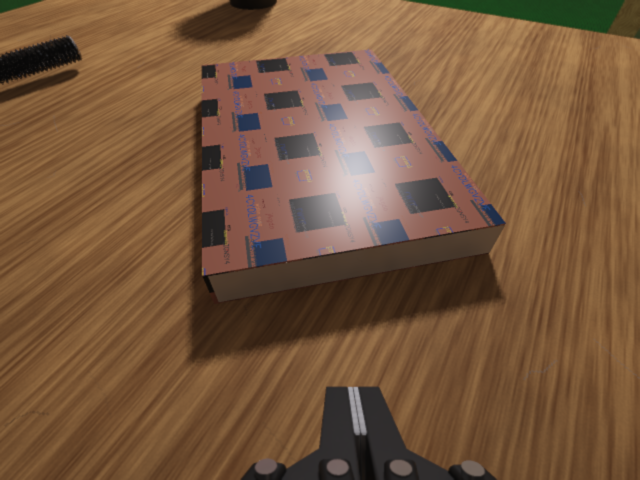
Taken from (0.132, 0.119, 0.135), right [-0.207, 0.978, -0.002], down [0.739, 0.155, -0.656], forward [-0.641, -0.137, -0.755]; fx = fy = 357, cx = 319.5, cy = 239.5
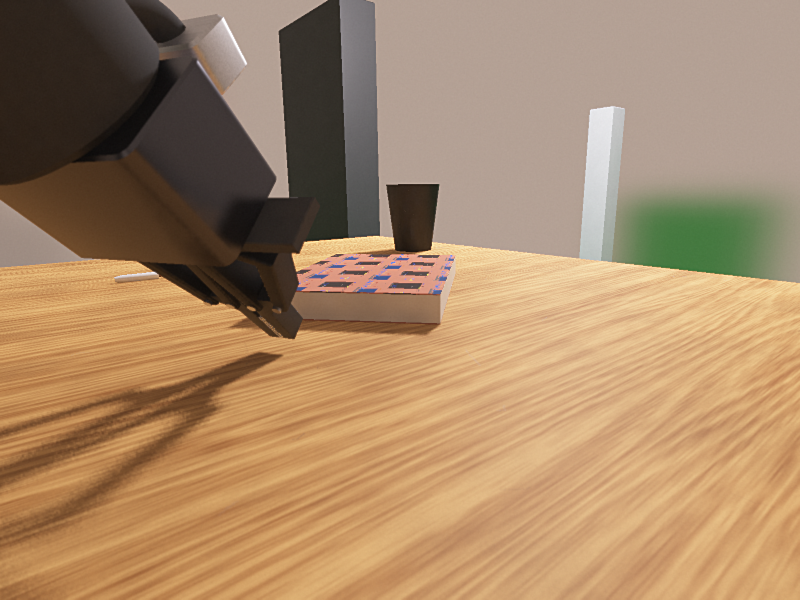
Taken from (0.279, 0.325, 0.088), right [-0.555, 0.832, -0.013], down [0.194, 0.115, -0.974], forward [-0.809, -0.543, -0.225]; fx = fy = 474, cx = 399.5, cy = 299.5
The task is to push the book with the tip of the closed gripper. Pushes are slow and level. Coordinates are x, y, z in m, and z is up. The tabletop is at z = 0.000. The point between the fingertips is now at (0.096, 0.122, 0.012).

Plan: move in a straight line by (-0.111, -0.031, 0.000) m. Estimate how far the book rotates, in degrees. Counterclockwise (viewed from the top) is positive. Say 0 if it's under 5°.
0

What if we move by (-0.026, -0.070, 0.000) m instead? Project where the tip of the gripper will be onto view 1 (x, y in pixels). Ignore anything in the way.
(188, 301)
